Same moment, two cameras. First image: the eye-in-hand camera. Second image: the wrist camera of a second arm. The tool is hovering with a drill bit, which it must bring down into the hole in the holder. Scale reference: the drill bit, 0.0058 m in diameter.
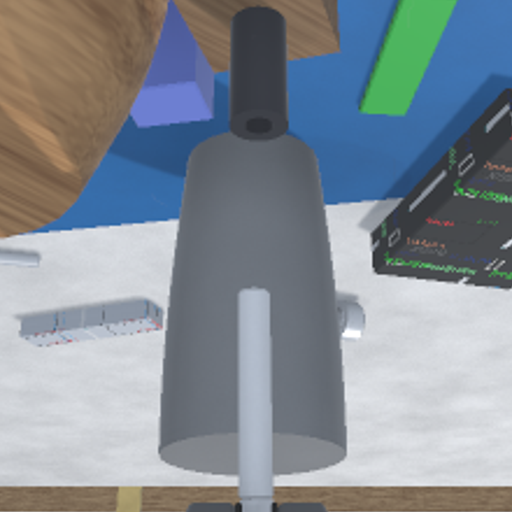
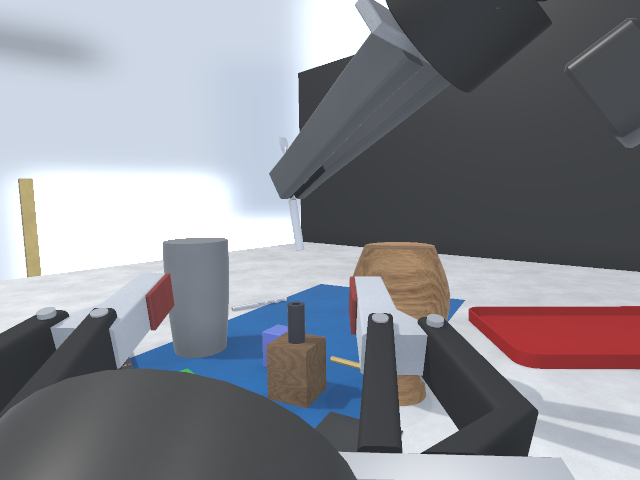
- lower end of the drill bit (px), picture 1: (253, 290)
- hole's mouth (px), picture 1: (258, 125)
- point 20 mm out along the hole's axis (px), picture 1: (259, 211)
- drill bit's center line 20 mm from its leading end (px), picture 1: (255, 404)
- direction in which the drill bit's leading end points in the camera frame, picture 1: [-0.01, -0.93, 0.38]
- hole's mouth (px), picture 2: (295, 303)
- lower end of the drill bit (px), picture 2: (300, 250)
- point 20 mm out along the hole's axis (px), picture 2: (295, 276)
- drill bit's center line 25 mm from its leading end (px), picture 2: (294, 214)
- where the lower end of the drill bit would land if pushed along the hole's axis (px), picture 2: (301, 304)
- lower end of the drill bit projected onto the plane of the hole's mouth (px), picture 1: (253, 114)

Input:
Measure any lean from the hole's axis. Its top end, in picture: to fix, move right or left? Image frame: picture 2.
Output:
right

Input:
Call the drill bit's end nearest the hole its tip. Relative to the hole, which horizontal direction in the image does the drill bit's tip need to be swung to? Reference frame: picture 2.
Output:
Left

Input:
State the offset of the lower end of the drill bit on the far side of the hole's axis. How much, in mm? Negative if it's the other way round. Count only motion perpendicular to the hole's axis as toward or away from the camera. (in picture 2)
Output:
-2

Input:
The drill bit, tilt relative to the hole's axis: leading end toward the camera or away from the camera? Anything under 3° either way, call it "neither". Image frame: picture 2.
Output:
toward

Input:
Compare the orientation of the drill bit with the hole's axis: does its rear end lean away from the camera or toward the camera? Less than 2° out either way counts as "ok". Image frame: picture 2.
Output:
away

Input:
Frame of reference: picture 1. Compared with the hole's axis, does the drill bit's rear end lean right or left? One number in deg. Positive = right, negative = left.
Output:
1
